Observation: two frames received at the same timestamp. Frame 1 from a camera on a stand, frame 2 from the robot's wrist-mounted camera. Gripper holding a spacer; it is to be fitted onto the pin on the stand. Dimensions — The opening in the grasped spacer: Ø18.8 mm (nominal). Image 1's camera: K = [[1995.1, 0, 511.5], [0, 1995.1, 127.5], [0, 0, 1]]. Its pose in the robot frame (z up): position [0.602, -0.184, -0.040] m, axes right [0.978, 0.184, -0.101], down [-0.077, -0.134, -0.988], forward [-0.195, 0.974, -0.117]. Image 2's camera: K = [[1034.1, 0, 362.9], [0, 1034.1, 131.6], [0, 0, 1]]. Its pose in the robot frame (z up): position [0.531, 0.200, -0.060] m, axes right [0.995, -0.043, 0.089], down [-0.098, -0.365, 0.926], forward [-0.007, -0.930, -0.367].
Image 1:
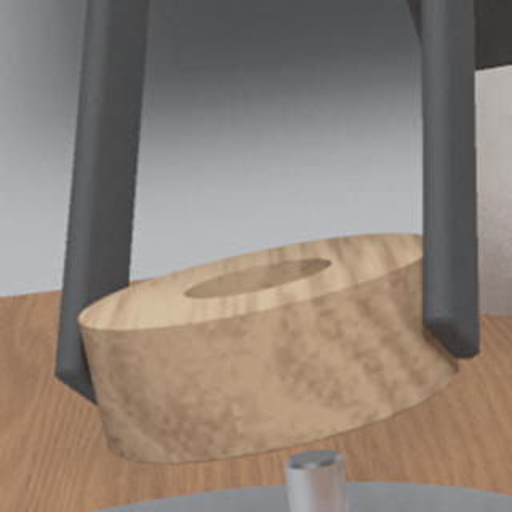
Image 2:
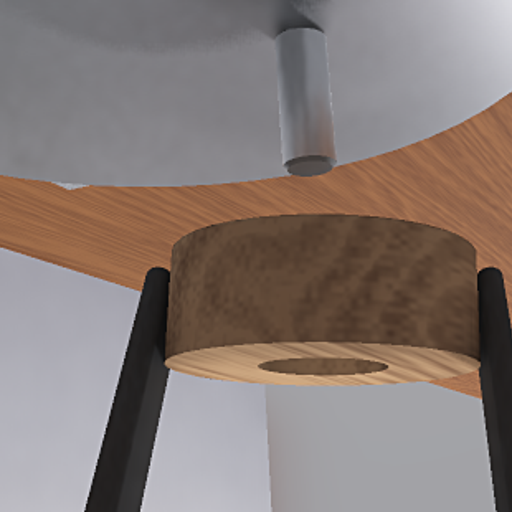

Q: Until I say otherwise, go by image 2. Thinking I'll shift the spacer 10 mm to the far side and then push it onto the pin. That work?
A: Not yet. That move goes the wrong way. Swing the spacer's rear end 5 deg right, pivoting on its leading end. Shift the spacer 10 mm to the near side. Then push it straight on.
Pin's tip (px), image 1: (313, 456)
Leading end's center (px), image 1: (285, 404)
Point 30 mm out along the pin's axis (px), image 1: (287, 232)
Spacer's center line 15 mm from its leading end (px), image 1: (260, 289)
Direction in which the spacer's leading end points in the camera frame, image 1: [0.19, 0.97, 0.12]
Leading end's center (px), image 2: (325, 254)
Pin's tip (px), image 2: (310, 168)
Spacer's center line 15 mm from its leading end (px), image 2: (323, 356)
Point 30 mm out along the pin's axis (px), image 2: (325, 382)
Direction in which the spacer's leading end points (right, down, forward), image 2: [0.00, -0.94, 0.35]
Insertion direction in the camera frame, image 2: [-0.09, -0.93, 0.37]
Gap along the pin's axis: 10 mm
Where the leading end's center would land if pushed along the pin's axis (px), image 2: (320, 191)
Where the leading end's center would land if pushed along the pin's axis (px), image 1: (294, 480)
